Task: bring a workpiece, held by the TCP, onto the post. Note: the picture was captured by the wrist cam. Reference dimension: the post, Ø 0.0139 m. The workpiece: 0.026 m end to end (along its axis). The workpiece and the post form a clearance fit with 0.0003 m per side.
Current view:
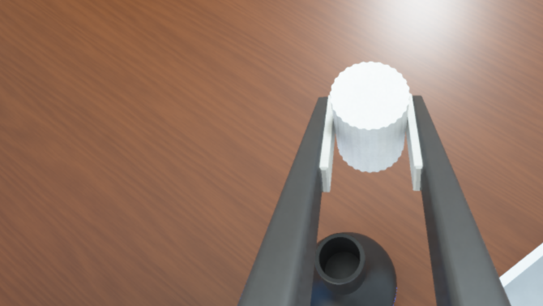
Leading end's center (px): (370, 141)
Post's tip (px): (339, 257)
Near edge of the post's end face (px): (341, 284)
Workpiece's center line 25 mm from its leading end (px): (370, 95)
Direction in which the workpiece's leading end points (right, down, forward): [0.01, 0.48, 0.87]
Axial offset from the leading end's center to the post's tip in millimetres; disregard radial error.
Hard to tell from nearly end-on: about 1 to 16 mm. A look from the side would help.
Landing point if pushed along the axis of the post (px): (370, 154)
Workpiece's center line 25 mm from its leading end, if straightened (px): (370, 95)
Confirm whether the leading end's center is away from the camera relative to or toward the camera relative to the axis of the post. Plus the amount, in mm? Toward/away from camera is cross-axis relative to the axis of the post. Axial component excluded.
Away, 29.7 mm
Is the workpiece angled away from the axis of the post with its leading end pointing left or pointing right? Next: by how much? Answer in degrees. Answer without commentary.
0°
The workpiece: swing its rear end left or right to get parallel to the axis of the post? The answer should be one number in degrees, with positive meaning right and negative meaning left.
0
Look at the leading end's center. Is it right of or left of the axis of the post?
Right
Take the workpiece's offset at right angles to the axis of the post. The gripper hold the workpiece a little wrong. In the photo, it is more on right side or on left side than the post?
Right side
